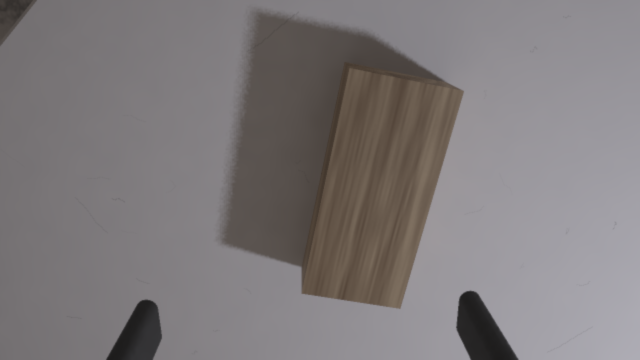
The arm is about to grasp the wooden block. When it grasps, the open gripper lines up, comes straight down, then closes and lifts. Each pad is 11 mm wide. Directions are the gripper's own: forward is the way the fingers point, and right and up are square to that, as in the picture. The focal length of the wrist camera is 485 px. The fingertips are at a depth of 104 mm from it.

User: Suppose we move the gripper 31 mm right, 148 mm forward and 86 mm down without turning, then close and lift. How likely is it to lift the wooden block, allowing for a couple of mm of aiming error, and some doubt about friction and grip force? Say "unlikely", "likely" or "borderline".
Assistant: unlikely

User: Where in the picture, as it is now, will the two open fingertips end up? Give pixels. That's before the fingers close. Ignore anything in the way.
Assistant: (309, 289) and (421, 286)
